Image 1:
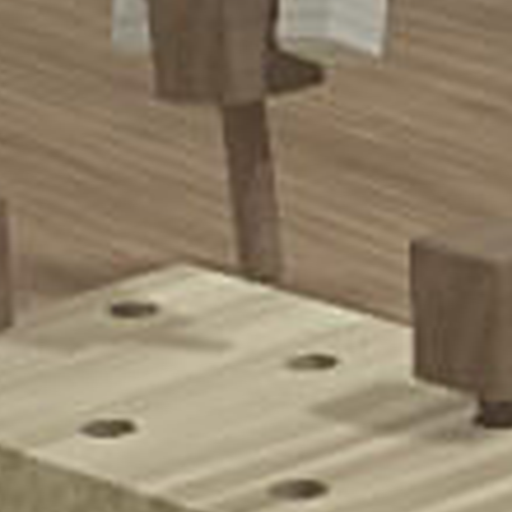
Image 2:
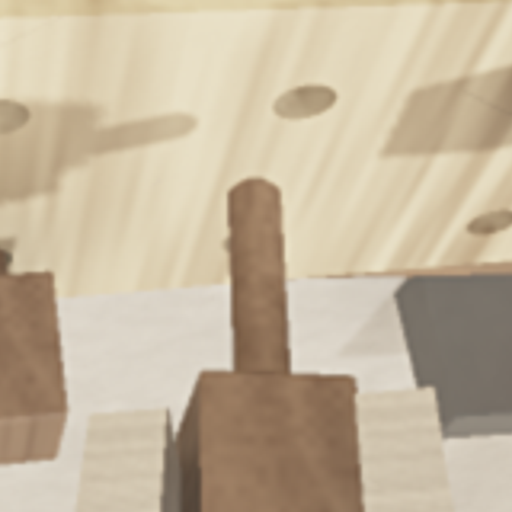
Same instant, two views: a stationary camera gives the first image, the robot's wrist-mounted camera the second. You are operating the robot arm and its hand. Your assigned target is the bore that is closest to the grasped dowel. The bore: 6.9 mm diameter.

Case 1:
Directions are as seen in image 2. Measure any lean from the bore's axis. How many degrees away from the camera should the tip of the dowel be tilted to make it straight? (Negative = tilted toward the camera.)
-3.7°
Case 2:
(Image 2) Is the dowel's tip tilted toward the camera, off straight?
No.
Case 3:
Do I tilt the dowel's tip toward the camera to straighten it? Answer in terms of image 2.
Yes.
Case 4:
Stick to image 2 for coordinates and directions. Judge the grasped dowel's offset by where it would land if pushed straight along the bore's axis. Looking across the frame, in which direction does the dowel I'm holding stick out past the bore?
To the left.
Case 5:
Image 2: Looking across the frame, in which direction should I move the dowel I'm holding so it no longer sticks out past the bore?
To the right.
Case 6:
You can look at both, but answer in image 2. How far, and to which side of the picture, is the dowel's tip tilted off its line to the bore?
7.2° to the right
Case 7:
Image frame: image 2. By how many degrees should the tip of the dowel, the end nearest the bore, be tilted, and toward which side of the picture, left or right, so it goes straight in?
7.2° to the left
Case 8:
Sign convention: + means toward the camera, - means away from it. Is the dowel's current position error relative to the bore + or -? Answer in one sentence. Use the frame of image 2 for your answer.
The error is +.
